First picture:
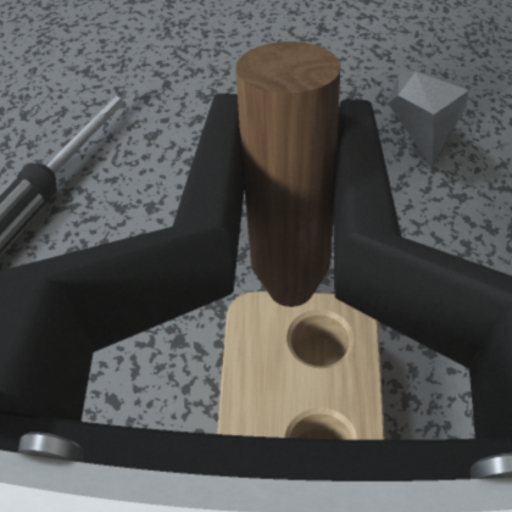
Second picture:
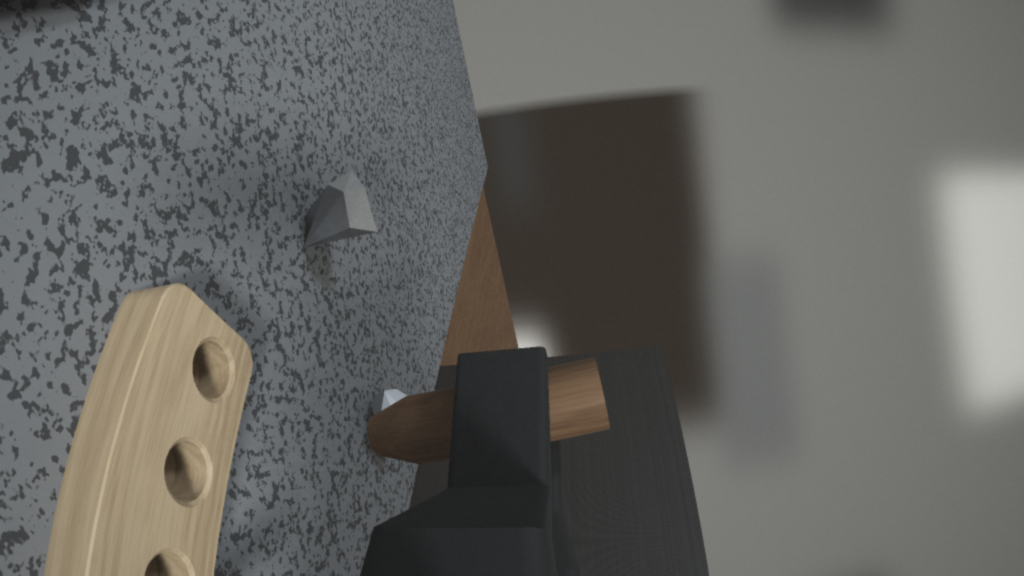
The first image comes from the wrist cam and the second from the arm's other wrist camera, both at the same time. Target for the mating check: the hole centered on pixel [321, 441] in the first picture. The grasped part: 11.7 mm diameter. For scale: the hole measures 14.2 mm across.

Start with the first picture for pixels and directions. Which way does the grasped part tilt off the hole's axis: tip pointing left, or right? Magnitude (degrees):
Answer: 3 degrees right
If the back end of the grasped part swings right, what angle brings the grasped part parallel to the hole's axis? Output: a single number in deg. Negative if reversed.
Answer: +3
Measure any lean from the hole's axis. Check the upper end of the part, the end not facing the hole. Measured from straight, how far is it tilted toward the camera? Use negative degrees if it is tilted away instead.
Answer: -6°
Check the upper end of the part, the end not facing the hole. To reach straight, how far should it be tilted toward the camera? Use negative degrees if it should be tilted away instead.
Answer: 6°
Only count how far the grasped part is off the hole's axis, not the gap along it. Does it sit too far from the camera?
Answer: Yes.
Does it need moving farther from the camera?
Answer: No.
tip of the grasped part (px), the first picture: (291, 289)
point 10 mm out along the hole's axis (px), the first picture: (324, 426)
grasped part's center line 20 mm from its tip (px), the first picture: (289, 191)
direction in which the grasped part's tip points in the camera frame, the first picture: [0.01, 0.72, 0.69]
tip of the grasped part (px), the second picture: (376, 435)
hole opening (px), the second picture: (189, 472)
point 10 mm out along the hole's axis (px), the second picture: (220, 475)
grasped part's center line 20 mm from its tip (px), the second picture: (488, 416)
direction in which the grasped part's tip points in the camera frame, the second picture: [-0.97, 0.23, 0.11]
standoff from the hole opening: 51 mm
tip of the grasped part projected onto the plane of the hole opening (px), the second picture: (171, 429)
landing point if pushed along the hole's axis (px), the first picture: (283, 411)
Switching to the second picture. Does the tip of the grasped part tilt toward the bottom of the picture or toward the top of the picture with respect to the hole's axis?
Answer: down
